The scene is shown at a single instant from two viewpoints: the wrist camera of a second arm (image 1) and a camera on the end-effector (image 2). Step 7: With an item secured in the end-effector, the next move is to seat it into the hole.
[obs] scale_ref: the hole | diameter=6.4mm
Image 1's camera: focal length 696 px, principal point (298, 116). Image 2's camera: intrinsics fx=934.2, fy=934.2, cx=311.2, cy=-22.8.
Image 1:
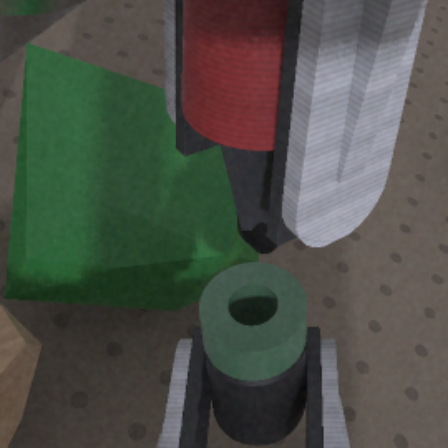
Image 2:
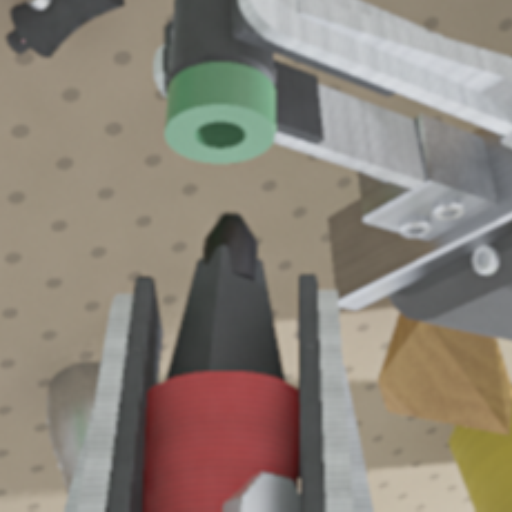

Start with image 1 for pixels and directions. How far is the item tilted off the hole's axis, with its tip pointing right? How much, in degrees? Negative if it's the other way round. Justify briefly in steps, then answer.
Tip at (264, 245)
30 mm back along its center line: (263, 13)
If it were straight, that would be at (254, 20)
The difference has a component of 9.5 px right
At about 11.13 px/mm, that's 9.5 / 11.13 = 0.9 mm
Its tail end leans asin(0.9 / 30) = 2° that way, so its tip points left
Answer: -2
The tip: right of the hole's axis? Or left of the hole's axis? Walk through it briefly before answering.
Tip at (264, 245), hole at (253, 304)
Gap along the axis ≈ 11.7 mm
Pushed straight in, it lands at (267, 308)
Its miss has a component of 14.2 px right
Scale that way ≈ 7.92 px/mm
Offset = 14.2 / 7.92 = 1.8 mm
Answer: Right
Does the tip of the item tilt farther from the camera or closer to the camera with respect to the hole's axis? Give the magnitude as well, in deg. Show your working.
Tip at (264, 245)
30 mm back along its center line: (263, 13)
If it were straight, that would be at (254, 20)
The difference has a component of 6.7 px farther from the camera
At about 5.63 px/mm, that's 6.7 / 5.63 = 1.2 mm
Its tail end leans asin(1.2 / 30) = 2° that way, so its tip points closer to the camera
Answer: Closer, 2°
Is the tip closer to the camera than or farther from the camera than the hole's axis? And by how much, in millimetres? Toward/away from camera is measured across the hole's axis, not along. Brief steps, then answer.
Image 1: tip at (264, 245), hole at (253, 304)
Image 2: tip at (231, 217), hole at (220, 135)
Let g be the gap along the axis, d the offset away from image 1's camera, and s the offset to the right in image 1
s ≈ 1.8 mm
In image 1 it looks 6.4 mm out along the axis: 0.6 g + 0.8 d - 0.01 s = 6.4
In image 2 it looks 9.4 mm out along the axis: 0.85 g - 0.26 d - 0.46 s = 9.4
Solving: g = 11.8 mm, d = -0.8 mm
Answer: Closer, 0.8 mm
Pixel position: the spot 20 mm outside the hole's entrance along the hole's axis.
(245, 191)
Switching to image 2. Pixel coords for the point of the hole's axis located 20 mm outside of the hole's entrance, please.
(216, 292)
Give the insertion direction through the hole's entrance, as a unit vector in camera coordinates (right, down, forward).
[-0.04, -0.75, 0.66]
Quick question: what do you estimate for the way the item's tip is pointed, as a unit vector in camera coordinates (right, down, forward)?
[-0.03, -0.72, 0.69]
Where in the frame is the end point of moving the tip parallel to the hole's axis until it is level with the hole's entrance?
(232, 130)
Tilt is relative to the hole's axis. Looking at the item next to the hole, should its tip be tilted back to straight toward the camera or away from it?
Its tip should be tilted back toward the camera.
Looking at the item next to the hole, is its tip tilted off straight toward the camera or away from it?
Its tip is tilted off away from the camera.
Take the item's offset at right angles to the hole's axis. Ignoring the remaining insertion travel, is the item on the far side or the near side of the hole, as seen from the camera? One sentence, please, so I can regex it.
It is on the near side.
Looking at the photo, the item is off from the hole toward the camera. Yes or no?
Yes
